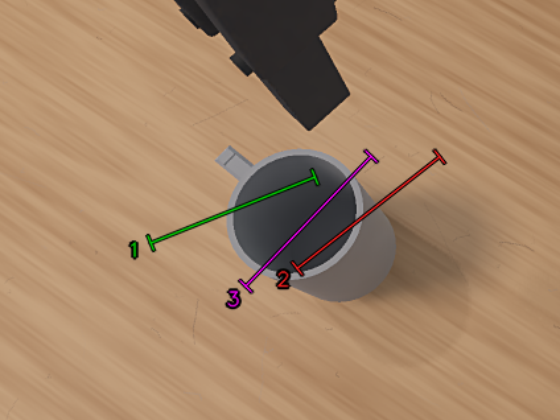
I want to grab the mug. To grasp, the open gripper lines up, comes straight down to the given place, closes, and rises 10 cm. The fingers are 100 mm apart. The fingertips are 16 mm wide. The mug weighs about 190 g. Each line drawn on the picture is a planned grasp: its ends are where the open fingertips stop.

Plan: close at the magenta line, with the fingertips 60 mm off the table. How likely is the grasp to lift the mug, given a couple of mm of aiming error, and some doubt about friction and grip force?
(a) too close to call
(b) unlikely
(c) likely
c
